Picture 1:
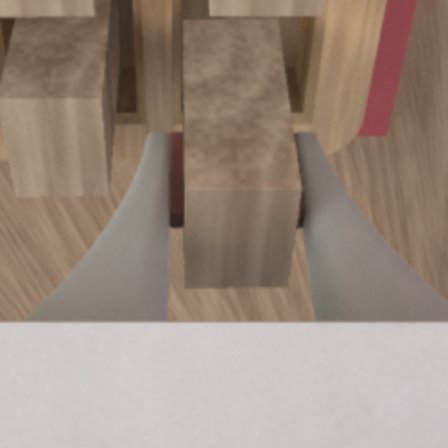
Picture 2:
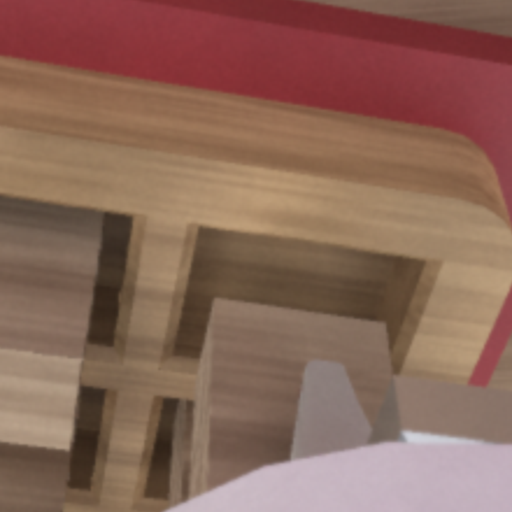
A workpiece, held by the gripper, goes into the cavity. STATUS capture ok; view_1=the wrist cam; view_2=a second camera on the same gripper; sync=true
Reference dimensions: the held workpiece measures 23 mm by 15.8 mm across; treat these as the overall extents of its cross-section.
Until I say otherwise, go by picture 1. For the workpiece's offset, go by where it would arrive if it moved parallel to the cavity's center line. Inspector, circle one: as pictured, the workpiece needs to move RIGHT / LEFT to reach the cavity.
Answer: Right

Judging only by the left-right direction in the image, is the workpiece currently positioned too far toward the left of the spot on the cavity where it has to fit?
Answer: Yes

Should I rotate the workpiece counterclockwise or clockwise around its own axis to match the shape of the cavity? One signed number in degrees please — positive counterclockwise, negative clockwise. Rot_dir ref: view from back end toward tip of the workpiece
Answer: 0

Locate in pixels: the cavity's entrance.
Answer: x=246, y=58

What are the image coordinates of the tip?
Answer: x=227, y=70

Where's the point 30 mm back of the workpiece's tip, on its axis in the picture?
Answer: x=237, y=206

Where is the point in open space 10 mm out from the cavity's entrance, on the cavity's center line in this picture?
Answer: x=250, y=98

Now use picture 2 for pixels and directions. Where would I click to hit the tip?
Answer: x=287, y=353

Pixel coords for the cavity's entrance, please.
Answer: x=295, y=317

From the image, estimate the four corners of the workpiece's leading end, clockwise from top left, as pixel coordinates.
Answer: x=214, y=297, x=385, y=322, x=355, y=404, x=195, y=382

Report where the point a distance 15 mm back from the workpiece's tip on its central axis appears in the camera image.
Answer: x=290, y=434

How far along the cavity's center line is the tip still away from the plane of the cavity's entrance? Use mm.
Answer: 3.5 mm

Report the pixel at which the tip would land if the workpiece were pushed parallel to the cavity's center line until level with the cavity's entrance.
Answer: x=287, y=335

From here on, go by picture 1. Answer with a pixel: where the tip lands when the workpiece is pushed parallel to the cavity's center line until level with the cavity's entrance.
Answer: x=227, y=57
